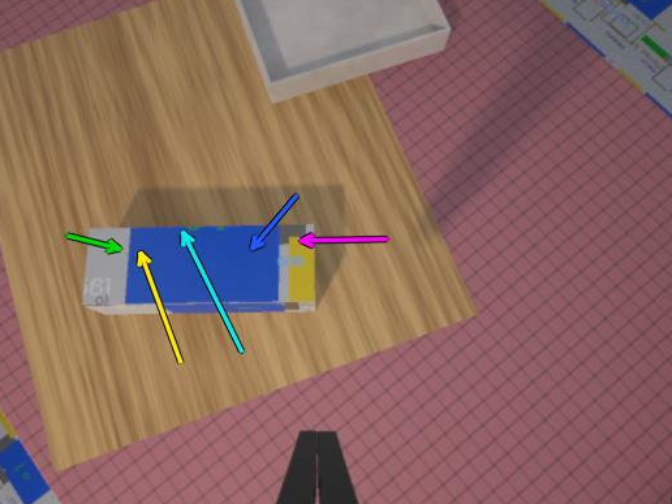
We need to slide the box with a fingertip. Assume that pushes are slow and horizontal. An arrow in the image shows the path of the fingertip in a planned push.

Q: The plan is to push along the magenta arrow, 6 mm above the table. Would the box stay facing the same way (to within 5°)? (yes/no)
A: yes
